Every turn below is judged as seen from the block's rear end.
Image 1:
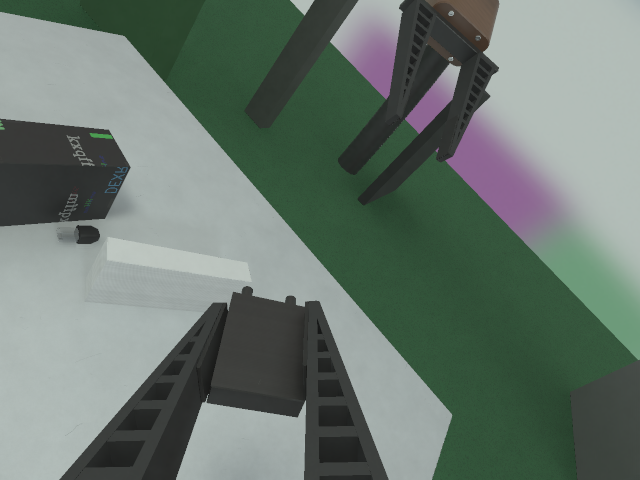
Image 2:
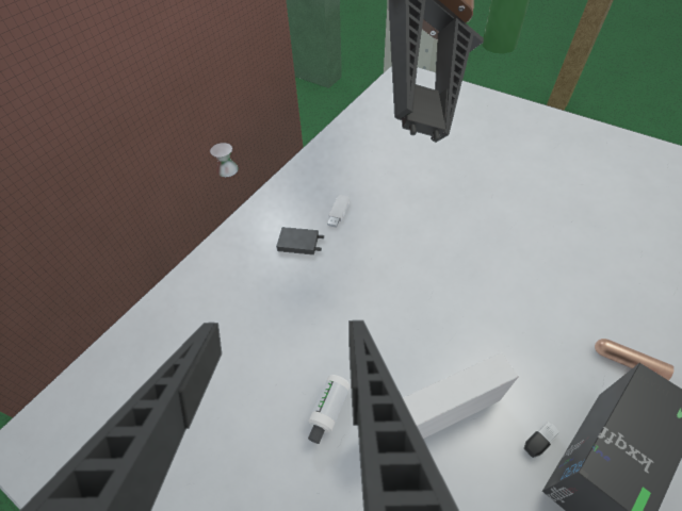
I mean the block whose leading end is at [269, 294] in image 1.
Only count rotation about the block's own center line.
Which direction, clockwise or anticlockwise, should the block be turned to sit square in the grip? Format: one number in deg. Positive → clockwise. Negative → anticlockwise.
-17.4
